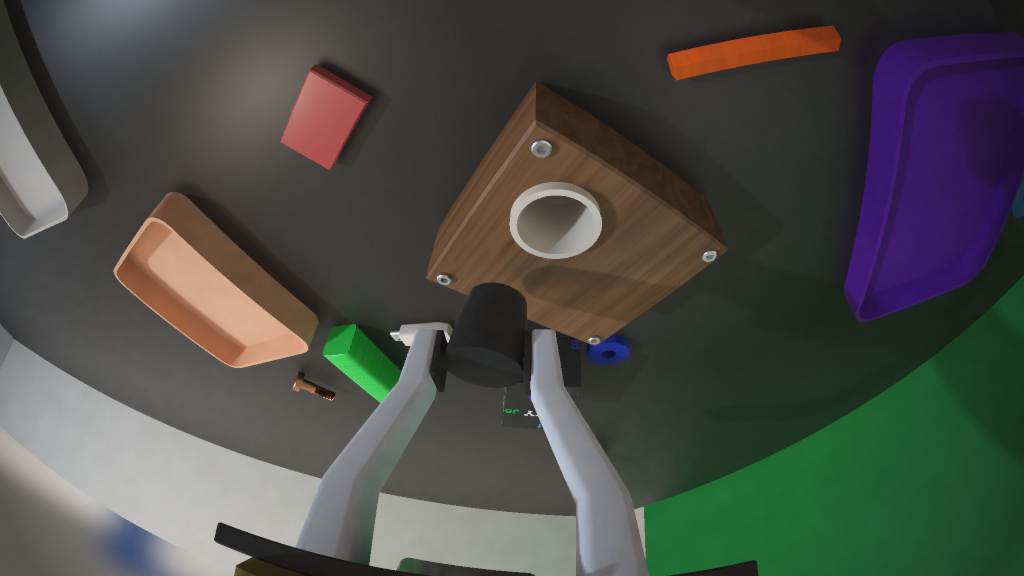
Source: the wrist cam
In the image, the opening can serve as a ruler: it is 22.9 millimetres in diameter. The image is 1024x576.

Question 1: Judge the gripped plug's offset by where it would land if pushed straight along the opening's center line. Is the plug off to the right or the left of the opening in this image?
The left
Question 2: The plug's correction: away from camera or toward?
Toward the camera.
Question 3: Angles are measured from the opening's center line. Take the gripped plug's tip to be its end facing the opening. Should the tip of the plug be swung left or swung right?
It should be swung left.
